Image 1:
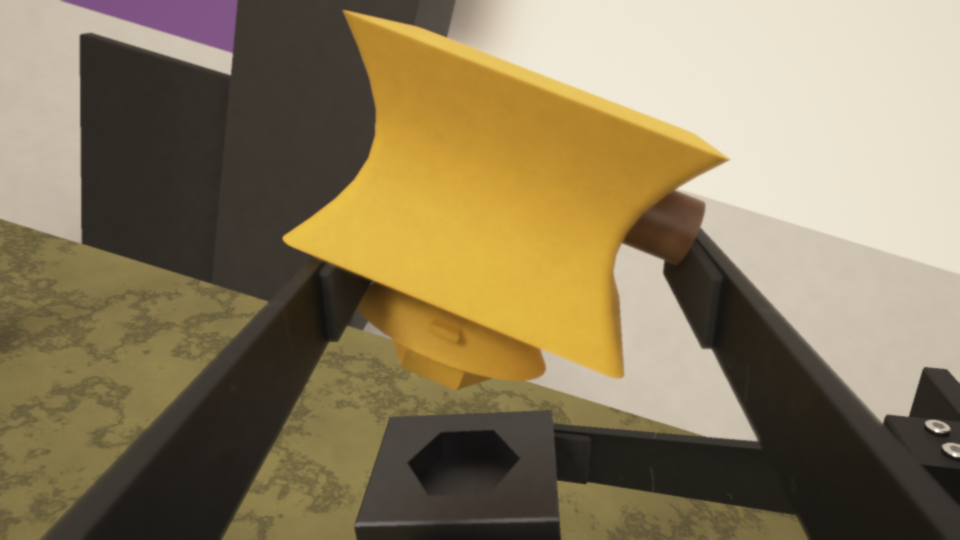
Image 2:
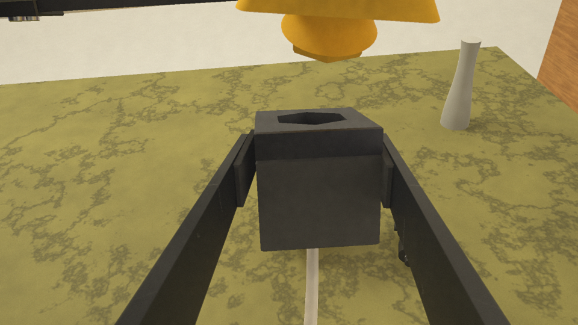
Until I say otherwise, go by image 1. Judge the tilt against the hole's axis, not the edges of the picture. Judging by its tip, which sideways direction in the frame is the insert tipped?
Left
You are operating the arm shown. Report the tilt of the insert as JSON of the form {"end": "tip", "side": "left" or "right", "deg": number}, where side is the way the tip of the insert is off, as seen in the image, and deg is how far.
{"end": "tip", "side": "left", "deg": 25}
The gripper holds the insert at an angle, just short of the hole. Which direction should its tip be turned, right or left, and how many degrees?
Right, 25 degrees
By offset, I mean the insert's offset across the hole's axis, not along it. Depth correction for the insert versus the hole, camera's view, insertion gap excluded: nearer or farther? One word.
nearer
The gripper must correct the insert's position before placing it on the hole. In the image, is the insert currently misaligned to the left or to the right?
To the left
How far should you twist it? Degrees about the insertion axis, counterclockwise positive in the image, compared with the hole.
+7
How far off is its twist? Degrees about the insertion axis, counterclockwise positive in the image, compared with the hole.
-7
